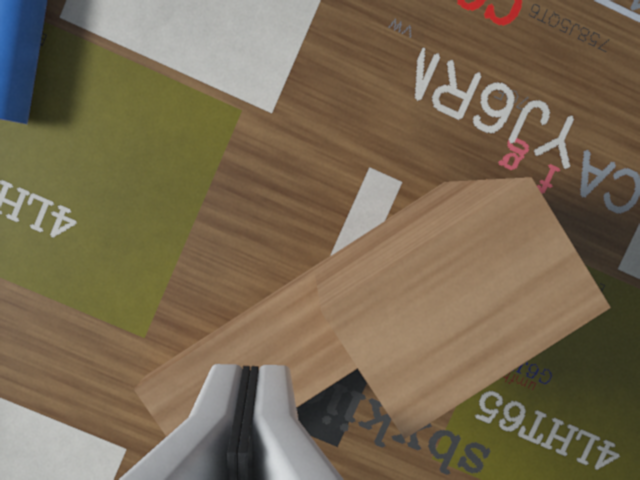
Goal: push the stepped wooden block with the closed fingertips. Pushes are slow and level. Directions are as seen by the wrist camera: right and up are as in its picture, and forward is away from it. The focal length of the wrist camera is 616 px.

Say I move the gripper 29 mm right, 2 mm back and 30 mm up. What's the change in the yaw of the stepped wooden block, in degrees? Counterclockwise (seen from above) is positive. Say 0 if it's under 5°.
-17

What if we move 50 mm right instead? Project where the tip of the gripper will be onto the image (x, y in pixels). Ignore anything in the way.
(469, 405)

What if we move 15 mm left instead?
(186, 405)
